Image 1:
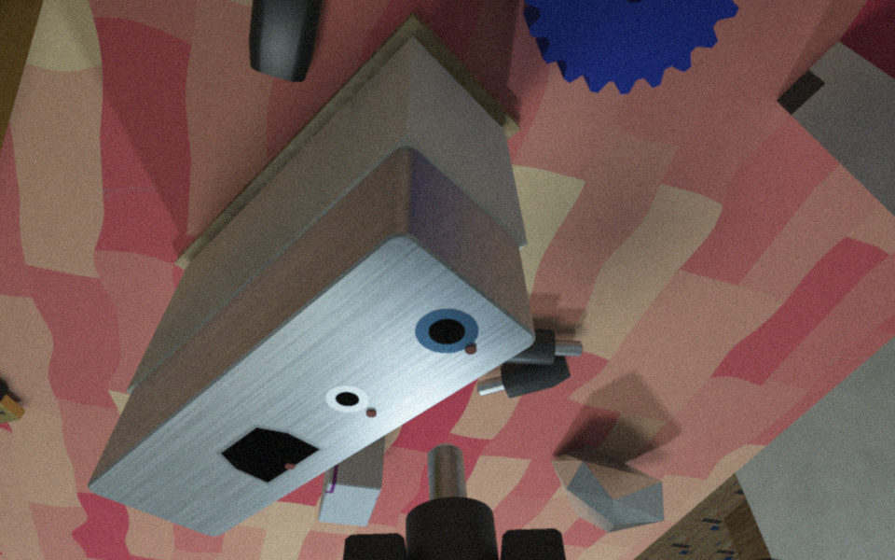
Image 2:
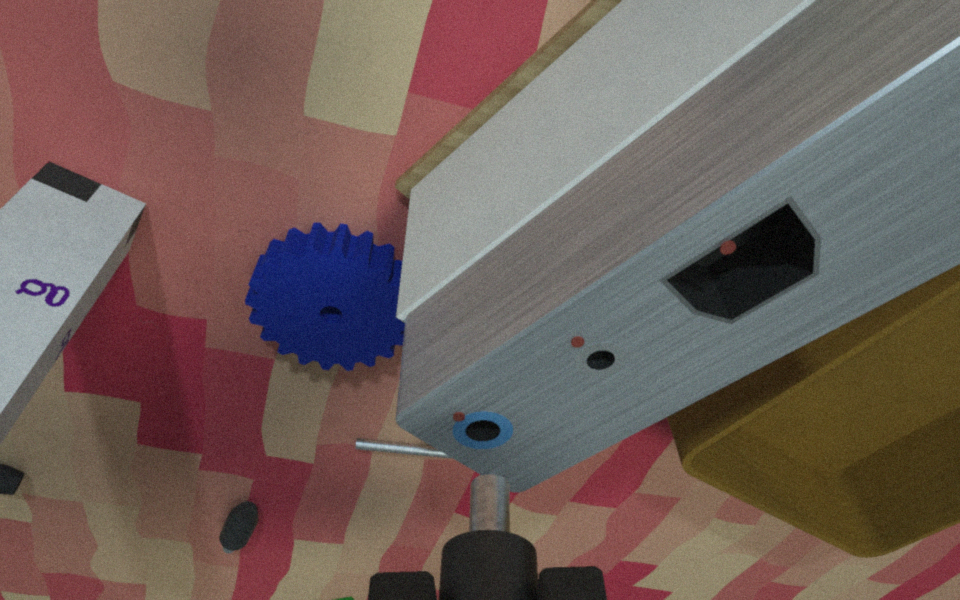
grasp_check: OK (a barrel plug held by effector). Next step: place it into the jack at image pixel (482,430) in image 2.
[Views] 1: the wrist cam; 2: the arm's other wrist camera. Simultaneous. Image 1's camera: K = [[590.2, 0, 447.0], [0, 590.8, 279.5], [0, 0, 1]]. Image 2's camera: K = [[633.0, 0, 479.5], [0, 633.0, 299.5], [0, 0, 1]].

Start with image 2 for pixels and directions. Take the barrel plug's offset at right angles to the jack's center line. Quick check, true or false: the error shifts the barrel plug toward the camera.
True
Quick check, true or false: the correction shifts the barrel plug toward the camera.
False
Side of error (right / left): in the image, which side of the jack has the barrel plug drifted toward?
Right
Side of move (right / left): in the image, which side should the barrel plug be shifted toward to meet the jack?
Left
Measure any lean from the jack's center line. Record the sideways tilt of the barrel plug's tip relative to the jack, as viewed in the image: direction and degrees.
Right, 2.4°
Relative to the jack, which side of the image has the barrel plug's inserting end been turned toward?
Right
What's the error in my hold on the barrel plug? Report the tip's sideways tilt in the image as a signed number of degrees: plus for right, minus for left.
2.4°
